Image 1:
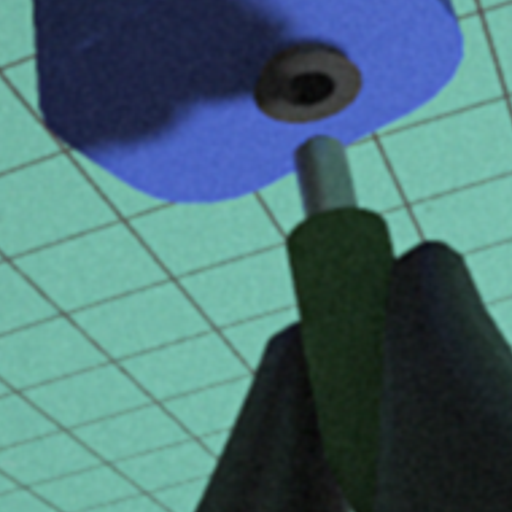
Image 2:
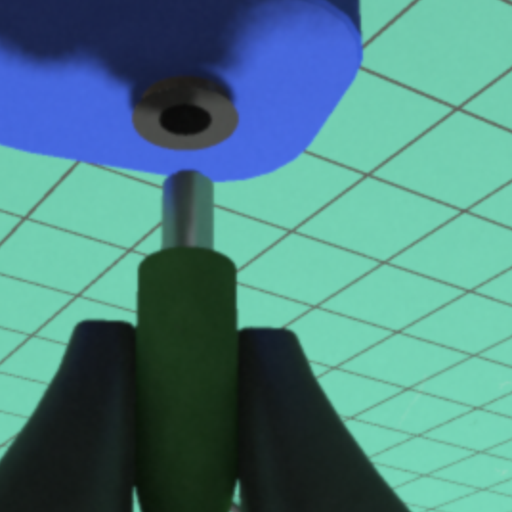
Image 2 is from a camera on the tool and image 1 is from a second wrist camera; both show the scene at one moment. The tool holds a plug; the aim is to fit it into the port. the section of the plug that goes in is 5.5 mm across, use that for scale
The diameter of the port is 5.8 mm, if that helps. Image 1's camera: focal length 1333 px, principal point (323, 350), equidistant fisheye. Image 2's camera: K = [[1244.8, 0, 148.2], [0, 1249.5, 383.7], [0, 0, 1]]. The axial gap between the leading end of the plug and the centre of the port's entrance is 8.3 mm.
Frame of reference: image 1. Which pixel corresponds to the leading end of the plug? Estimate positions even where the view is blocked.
(317, 146)
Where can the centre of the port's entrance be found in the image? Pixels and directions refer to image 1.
(308, 89)
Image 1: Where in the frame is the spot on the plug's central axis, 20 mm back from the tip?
(354, 317)
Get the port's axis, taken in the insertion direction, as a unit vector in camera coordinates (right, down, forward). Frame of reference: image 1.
[-0.17, -0.87, 0.46]
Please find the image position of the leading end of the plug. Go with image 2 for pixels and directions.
(188, 179)
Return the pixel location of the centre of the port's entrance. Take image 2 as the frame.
(185, 119)
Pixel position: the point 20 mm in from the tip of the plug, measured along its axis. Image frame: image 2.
(186, 351)
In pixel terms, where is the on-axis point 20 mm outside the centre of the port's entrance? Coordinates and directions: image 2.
(183, 282)
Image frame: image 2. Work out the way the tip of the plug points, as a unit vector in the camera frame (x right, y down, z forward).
[0.02, -0.92, 0.40]
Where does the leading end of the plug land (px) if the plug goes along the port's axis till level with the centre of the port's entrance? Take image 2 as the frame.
(188, 114)
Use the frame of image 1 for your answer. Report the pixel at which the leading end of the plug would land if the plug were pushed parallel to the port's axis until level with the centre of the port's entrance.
(303, 84)
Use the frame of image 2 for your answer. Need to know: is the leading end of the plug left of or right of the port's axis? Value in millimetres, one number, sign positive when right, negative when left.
0.4
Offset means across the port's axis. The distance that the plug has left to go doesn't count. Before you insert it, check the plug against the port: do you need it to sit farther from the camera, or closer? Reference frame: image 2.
Farther
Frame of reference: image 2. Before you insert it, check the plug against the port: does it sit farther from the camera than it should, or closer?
Closer
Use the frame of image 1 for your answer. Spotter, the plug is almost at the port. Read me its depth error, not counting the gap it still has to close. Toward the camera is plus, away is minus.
+1.0 mm
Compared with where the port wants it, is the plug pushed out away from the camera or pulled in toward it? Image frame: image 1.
Pulled in
